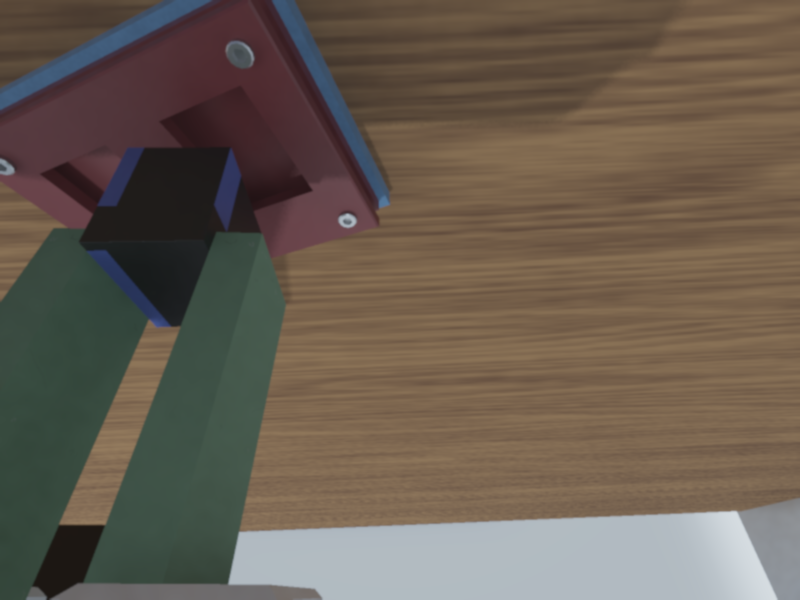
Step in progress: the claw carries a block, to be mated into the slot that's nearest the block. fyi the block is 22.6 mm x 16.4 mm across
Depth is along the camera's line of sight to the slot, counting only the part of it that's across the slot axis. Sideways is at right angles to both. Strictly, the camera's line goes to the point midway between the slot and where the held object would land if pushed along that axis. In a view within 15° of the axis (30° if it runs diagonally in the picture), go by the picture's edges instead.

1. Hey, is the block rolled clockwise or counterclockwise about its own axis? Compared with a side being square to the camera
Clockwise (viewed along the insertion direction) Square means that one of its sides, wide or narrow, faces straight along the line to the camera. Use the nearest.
Counterclockwise
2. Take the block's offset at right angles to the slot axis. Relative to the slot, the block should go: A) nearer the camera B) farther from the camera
A
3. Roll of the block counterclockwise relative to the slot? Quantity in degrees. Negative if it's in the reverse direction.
-22.2
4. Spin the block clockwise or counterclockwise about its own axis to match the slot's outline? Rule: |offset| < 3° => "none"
Counterclockwise
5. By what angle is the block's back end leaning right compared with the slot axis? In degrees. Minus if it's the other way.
1.7
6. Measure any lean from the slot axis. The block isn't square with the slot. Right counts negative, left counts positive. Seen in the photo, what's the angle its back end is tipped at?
-1.7°
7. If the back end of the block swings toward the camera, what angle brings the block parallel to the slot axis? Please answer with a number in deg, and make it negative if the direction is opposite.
0.8
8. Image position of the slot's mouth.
[242, 159]
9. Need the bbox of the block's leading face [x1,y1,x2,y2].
[127, 147, 264, 241]
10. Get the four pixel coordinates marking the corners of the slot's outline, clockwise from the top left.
[158, 121], [240, 85], [313, 190], [244, 214]
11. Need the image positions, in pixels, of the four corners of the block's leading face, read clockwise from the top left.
[127, 147], [230, 147], [264, 240], [184, 241]
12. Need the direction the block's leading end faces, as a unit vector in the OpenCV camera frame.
[-0.05, -0.83, 0.56]
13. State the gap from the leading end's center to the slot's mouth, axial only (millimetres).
8.8
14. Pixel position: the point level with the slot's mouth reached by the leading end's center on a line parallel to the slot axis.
[215, 170]
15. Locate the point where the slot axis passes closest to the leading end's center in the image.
[233, 188]
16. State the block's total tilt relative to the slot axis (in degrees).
1.9
